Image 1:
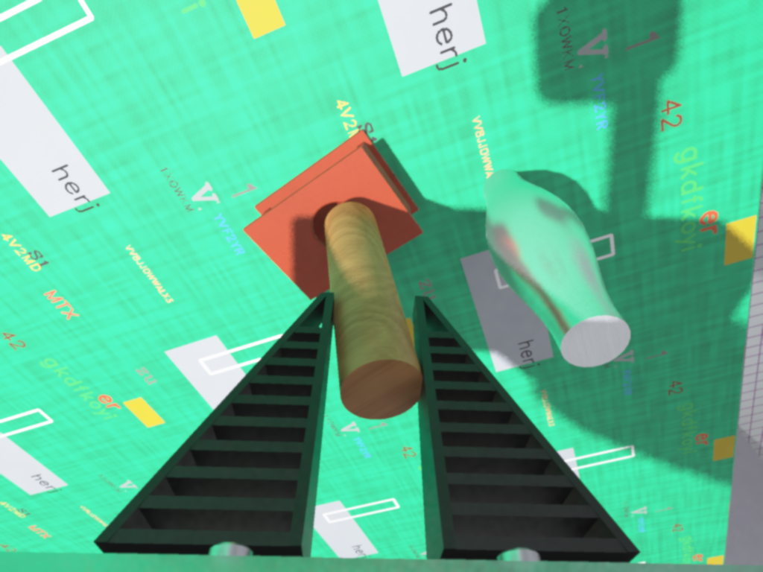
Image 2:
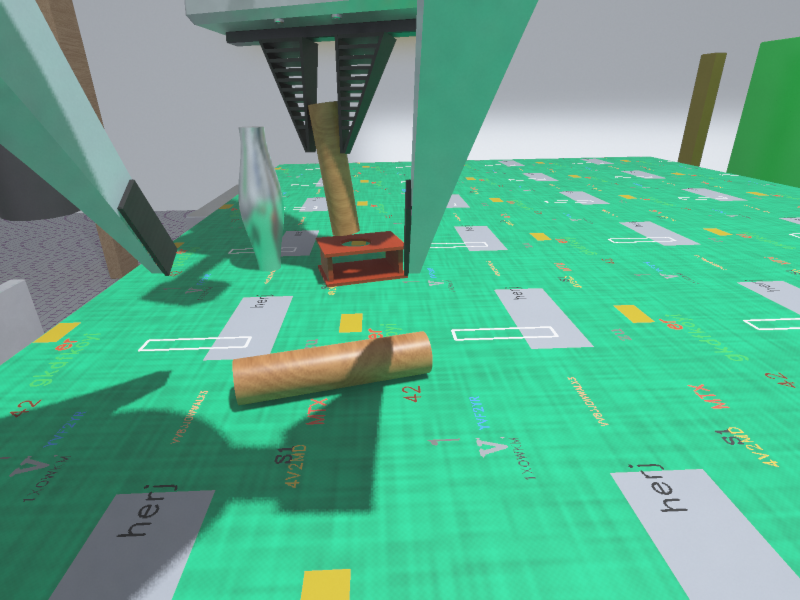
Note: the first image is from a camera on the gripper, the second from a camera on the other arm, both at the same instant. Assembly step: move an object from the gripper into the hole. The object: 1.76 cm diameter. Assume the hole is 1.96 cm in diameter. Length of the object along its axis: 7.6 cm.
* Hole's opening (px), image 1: [339, 228]
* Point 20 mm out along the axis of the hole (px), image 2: [354, 211]
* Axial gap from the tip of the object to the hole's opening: 7.3 mm
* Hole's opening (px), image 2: [356, 242]
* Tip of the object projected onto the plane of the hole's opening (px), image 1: [351, 216]
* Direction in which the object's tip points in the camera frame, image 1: [-0.14, -0.55, 0.82]
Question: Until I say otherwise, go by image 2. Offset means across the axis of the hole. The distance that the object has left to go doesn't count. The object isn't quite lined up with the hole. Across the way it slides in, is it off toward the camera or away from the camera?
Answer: toward
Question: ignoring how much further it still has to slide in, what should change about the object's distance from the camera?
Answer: make it farther
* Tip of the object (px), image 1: [350, 225]
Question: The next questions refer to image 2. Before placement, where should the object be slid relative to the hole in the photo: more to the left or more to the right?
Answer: It should be slid more to the right.
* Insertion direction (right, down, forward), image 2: [0.02, 0.91, 0.41]
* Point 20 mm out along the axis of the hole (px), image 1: [335, 256]
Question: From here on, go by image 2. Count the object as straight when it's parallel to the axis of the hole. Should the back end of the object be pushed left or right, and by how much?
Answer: Right, 7°
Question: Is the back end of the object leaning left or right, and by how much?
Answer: Left, 7°
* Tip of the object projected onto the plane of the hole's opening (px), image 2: [346, 243]
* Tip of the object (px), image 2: [346, 232]
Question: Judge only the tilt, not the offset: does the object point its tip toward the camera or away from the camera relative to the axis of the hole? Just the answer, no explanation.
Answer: Toward
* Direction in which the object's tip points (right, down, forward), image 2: [0.14, 0.92, 0.37]
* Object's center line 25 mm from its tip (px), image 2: [339, 192]
